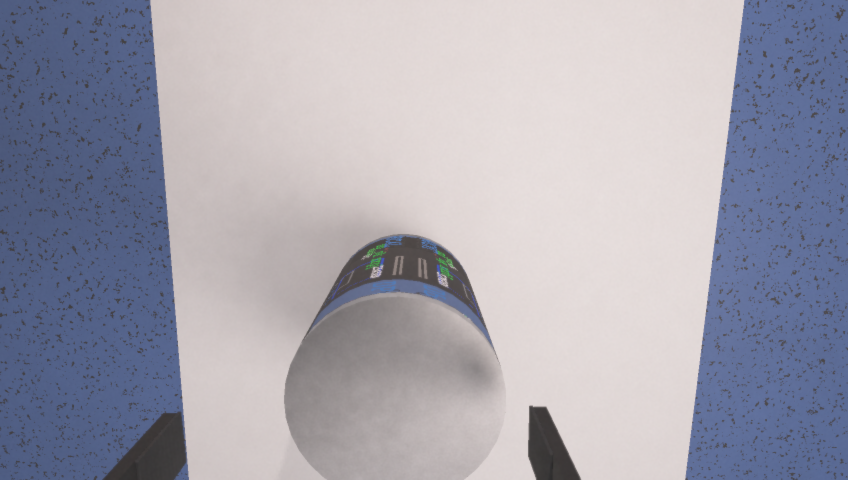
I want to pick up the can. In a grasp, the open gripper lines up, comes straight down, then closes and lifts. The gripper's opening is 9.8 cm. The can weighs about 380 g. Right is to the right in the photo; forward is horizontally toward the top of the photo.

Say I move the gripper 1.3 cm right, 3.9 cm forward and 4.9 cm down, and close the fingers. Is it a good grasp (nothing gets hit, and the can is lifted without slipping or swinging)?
No
